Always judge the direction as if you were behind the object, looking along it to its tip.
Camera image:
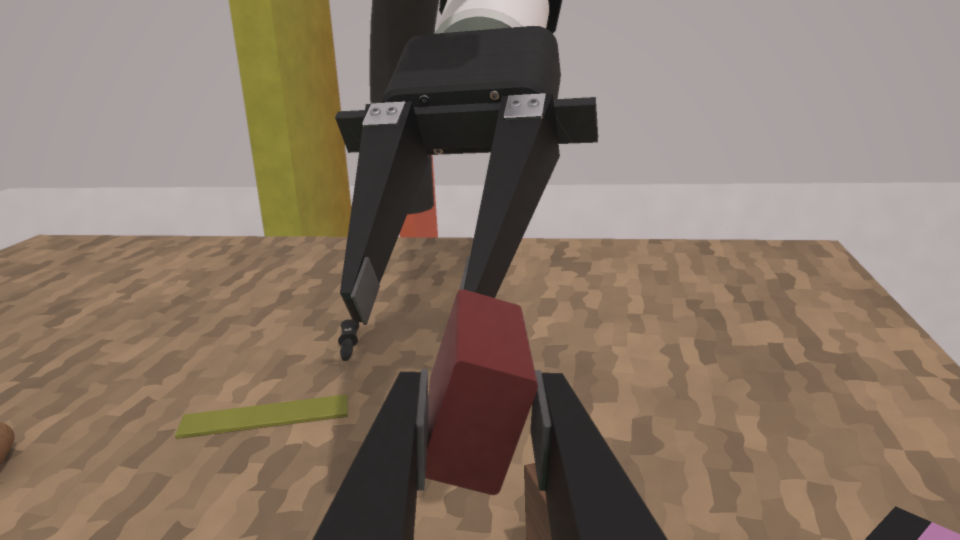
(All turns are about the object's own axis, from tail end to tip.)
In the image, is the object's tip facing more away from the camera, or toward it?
Away

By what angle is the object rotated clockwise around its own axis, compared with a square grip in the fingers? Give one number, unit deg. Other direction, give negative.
15.9
